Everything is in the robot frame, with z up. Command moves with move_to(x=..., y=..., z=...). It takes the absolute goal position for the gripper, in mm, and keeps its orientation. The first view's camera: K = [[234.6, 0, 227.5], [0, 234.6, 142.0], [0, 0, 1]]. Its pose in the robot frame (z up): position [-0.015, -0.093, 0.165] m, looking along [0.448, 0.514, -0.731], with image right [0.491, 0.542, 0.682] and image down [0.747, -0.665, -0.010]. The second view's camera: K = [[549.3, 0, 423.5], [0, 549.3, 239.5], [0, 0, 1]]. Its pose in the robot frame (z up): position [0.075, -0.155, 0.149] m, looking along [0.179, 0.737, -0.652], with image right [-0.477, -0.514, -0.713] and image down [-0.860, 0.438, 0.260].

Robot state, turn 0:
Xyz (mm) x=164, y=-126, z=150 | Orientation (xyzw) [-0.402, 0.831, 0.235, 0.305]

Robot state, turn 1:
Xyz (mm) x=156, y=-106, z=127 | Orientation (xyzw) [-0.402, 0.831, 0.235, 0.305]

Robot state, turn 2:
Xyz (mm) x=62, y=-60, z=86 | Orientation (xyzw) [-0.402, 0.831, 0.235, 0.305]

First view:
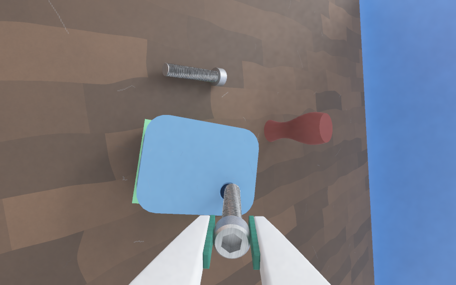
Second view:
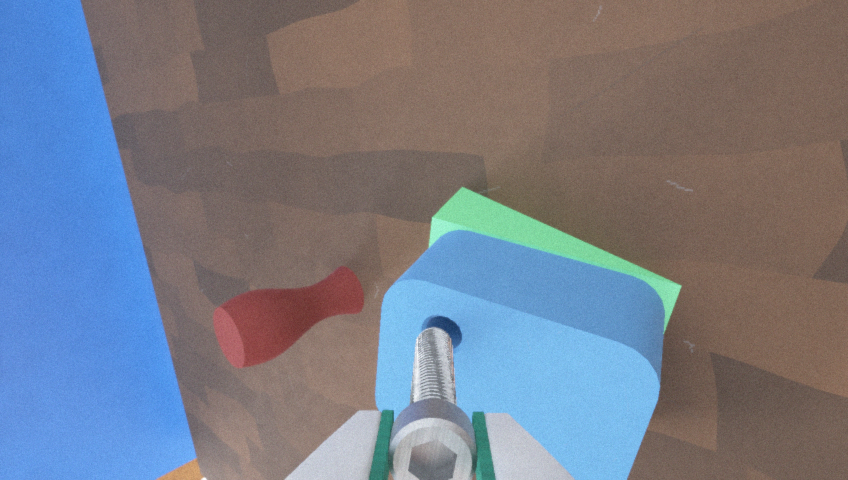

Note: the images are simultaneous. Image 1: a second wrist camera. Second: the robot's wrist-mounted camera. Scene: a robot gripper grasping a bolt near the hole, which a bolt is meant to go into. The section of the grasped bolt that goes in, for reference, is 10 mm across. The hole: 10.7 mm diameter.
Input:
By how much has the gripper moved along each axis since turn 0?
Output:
x=-102, y=66, z=-64

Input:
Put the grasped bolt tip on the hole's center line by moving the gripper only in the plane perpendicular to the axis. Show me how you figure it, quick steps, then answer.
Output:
Now at x=62, y=-60, z=86
Move by x=0, y=-2, z=0
x: 62 + 0 = 62
y: -60 - 2 = -62
z: 86 + 0 = 86
=> move_to(x=62, y=-62, z=86)
